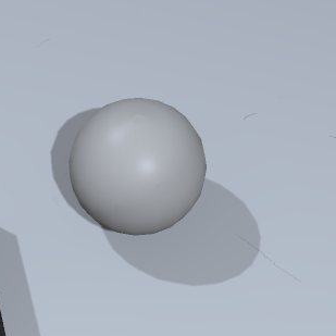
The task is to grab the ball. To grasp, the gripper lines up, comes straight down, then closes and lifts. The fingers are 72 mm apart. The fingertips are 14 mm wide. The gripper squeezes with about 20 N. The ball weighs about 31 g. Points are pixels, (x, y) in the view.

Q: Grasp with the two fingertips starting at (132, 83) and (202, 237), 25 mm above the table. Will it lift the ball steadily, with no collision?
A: Yes
